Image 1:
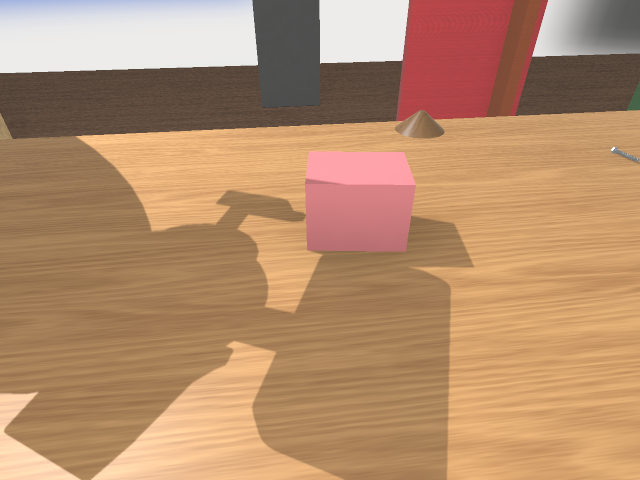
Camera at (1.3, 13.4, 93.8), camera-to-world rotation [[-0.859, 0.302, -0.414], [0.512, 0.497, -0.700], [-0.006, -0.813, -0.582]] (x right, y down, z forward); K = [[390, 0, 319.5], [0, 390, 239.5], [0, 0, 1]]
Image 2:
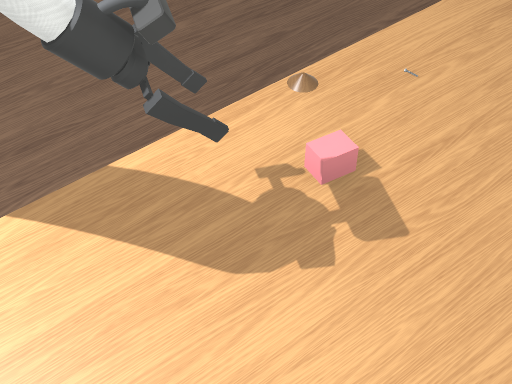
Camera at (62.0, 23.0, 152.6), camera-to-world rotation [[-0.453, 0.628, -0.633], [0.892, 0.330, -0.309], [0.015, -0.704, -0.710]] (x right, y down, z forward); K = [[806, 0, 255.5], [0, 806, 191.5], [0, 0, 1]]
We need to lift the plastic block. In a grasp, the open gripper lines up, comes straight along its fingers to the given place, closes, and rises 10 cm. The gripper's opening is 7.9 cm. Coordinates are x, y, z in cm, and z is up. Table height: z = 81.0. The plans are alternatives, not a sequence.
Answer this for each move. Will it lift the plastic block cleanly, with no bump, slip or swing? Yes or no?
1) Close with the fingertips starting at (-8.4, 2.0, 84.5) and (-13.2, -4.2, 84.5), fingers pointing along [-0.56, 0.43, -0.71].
Yes
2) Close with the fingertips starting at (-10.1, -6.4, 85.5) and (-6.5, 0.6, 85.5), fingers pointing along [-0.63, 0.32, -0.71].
No
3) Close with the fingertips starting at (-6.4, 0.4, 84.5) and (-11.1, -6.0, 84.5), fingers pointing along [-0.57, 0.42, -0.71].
Yes
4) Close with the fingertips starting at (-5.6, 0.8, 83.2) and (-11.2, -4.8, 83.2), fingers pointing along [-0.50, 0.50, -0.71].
Yes
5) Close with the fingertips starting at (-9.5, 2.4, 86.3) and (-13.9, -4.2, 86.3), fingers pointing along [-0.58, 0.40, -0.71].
No
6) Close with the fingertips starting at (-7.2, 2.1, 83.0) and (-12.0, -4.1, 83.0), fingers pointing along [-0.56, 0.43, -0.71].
Yes
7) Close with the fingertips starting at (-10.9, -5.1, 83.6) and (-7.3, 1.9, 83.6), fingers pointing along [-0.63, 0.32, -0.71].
Yes
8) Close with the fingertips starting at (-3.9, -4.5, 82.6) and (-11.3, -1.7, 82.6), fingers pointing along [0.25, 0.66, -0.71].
No
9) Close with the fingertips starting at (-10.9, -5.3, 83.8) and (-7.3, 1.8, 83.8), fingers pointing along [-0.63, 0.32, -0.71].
Yes
